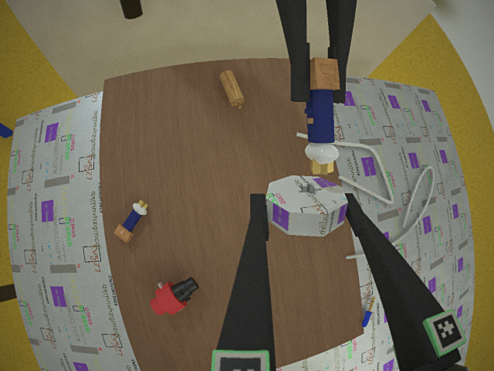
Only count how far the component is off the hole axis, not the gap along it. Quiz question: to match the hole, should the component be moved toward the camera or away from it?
Toward it

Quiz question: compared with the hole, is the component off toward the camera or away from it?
Away from it

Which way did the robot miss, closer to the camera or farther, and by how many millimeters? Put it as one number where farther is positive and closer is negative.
+3.9 mm

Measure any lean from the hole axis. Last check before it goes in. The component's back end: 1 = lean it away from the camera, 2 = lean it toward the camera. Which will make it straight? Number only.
2

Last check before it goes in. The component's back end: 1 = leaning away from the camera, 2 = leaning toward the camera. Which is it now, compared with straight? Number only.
1

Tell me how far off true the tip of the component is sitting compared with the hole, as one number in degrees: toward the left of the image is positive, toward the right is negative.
-5°

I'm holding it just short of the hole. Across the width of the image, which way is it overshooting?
To the right.

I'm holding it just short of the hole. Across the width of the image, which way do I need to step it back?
To the left.

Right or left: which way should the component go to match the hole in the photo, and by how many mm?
Left, 6.5 mm
